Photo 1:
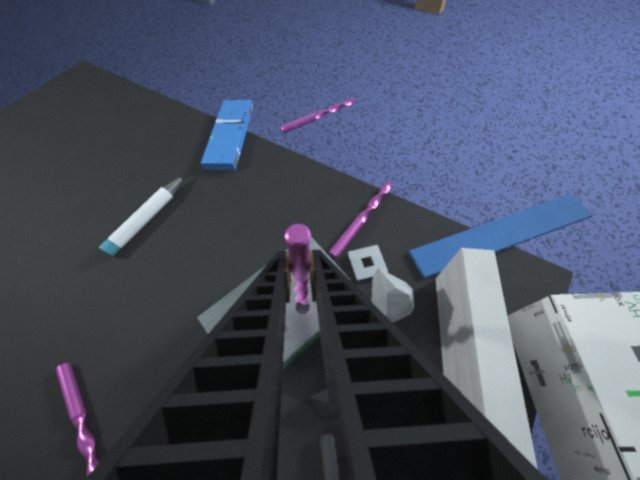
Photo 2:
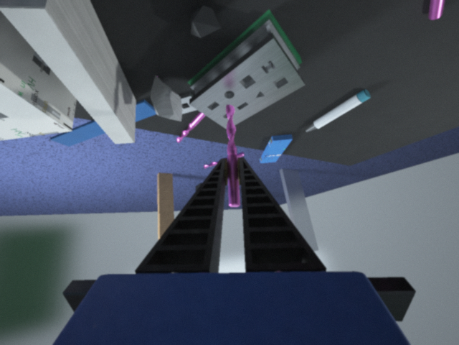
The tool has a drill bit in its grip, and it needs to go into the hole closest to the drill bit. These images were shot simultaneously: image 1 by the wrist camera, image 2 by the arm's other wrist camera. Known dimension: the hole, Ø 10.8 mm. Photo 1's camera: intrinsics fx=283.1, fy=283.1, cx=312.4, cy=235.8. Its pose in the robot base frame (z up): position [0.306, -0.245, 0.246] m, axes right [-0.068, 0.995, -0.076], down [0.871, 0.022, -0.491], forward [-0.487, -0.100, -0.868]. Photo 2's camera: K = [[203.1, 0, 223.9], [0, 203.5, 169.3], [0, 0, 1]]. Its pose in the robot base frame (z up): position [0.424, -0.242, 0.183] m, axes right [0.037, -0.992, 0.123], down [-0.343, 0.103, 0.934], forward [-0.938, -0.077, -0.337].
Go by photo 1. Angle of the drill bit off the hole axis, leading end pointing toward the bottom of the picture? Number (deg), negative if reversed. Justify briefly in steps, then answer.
Leading end at (301, 300)
50 mm back along its center line: (300, 278)
If it were straight, that would be at (299, 282)
The difference has a component of 4.3 px toward the top of the picture
At about 1.79 px/mm, that's 4.3 / 1.79 = 2.4 mm
Its tail end leans asin(2.4 / 50) = 3° that way, so its leading end points toward the bottom of the picture
Final answer: +3
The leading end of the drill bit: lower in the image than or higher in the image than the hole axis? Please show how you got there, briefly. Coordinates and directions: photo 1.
Leading end at (301, 300), hole at (302, 306)
Gap along the axis ≈ 14.0 mm
Pushed straight in, it lands at (302, 303)
Its miss has a component of 2.7 px toward the top of the picture
Scale that way ≈ 1.35 px/mm
Offset = 2.7 / 1.35 = 2.0 mm
Final answer: Higher
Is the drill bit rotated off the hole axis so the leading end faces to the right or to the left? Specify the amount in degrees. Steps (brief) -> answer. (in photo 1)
Leading end at (301, 300)
50 mm back along its center line: (300, 278)
If it were straight, that would be at (299, 282)
The difference has a component of 0.9 px to the right
At about 1.83 px/mm, that's 0.9 / 1.83 = 0.5 mm
Its tail end leans asin(0.5 / 50) = 1° that way, so its leading end points to the left
Final answer: Left, 1°
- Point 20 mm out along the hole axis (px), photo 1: (301, 301)
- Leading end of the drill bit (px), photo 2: (230, 106)
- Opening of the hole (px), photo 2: (229, 94)
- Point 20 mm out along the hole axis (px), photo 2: (230, 109)
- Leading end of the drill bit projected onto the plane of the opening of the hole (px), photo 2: (229, 96)
